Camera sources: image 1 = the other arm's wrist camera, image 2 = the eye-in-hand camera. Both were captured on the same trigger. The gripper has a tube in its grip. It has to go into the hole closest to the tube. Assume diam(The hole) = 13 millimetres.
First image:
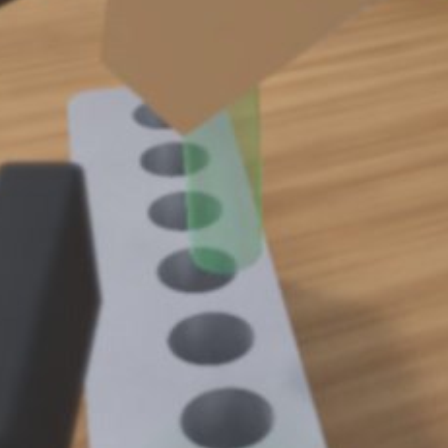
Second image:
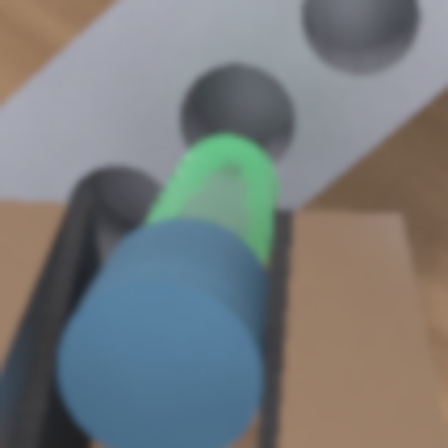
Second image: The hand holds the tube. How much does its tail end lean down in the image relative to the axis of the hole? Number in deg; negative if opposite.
0
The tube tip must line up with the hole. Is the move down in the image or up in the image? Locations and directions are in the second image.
up
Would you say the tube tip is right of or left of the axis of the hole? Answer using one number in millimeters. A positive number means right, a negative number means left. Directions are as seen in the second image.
0.3
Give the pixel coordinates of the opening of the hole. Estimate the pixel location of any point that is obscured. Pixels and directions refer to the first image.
(211, 338)
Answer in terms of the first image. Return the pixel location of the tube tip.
(226, 254)
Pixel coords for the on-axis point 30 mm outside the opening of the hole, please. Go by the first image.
(203, 163)
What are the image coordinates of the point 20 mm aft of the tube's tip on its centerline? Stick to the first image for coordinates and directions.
(221, 130)
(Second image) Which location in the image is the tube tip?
(226, 184)
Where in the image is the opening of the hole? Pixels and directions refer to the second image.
(237, 121)
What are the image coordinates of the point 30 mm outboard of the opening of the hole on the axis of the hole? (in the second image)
(207, 192)
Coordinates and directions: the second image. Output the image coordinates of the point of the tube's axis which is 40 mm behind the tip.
(169, 348)
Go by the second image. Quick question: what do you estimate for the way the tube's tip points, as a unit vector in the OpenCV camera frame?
[0.03, -0.11, 0.99]
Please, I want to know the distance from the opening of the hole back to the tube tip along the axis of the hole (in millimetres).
15.9 mm
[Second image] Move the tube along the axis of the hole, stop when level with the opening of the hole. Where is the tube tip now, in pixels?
(239, 148)
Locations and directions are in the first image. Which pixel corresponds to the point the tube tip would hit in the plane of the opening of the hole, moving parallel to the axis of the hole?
(229, 343)
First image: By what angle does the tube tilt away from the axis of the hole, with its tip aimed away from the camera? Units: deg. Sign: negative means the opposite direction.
0
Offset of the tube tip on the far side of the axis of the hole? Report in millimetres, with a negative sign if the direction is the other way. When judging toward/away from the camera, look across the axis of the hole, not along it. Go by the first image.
-1.5
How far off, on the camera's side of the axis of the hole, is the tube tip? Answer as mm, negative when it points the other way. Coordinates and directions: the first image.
1.5
